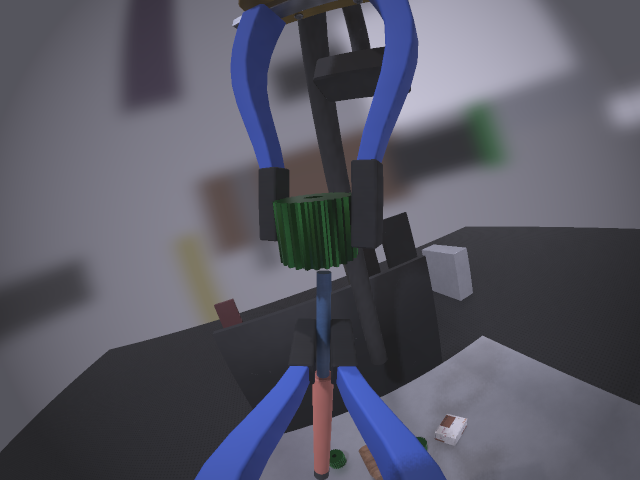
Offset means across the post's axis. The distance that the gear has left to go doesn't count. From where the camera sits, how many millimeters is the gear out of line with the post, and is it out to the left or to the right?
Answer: 2.0 mm, to the left
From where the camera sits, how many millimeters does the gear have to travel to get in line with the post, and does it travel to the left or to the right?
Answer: 2.0 mm, to the right
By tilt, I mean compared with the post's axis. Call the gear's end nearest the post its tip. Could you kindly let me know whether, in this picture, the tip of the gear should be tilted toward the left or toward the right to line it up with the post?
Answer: The tip should be tilted toward the left.
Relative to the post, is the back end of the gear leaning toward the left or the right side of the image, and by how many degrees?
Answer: Toward the left side, 5.5 degrees
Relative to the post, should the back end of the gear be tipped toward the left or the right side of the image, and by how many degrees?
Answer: Toward the right side, 5.5 degrees
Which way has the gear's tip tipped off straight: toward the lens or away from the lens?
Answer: Away from the lens, by 7.7°.
